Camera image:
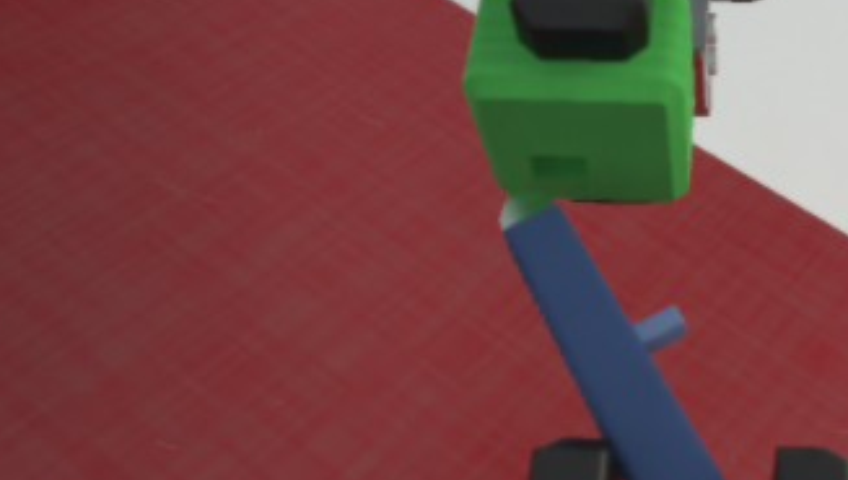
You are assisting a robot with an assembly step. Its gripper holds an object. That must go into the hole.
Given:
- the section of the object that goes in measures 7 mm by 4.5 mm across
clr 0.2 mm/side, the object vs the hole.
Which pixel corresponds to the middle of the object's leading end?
(518, 199)
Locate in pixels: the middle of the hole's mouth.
(559, 167)
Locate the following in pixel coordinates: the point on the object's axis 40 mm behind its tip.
(666, 470)
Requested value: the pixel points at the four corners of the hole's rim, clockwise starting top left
(527, 155), (586, 157), (590, 178), (533, 177)
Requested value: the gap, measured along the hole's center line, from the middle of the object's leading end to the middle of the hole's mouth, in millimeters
3.9 mm
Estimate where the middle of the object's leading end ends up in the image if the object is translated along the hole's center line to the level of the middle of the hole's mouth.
(522, 173)
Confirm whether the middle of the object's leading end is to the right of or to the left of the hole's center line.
Left
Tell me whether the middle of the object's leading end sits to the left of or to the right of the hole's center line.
Left
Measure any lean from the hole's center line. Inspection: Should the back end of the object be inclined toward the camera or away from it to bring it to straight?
The back end should be inclined 8° away from the camera.
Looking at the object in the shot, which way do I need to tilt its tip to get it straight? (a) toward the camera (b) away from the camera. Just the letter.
a
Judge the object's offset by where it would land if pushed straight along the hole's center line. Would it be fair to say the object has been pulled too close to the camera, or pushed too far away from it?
pushed
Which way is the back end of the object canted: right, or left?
It's canted right.
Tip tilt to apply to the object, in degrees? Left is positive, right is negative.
-30°
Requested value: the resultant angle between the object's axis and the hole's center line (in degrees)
31°
